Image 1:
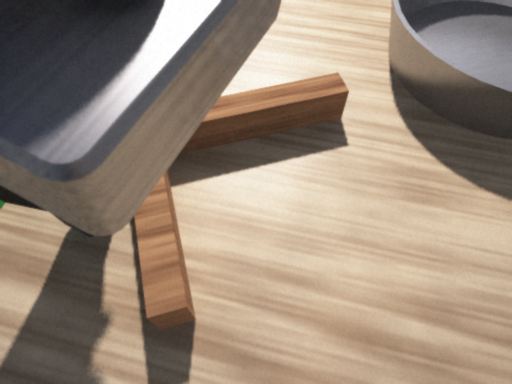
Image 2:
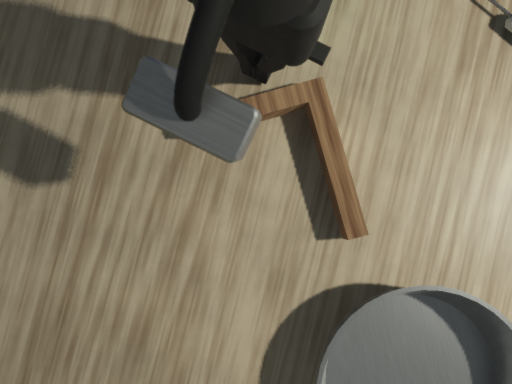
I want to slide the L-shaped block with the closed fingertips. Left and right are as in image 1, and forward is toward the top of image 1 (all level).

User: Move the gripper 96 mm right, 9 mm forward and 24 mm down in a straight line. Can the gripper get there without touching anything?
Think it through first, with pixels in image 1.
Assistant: Path of the gripper's tip: (92, 212) to (266, 218)
Height above the table: 5 mm to -19 mm
After 12 mm, a finger hits the L-shaped block at (130, 180).
Answer: No.
